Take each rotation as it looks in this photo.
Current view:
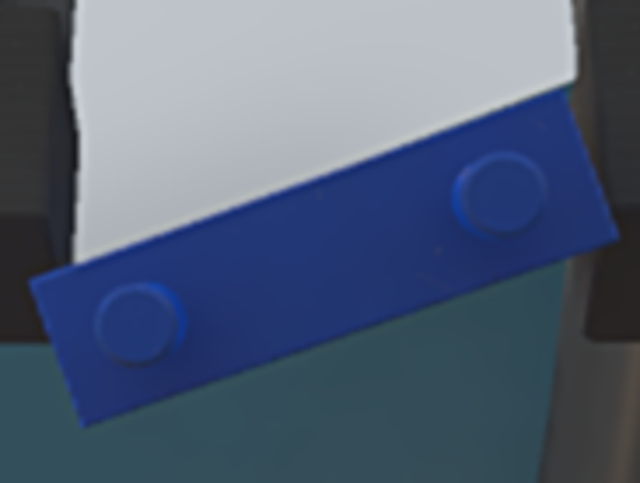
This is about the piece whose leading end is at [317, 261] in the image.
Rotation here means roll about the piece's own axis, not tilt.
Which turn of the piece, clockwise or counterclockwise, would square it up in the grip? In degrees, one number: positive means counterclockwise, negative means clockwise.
-19
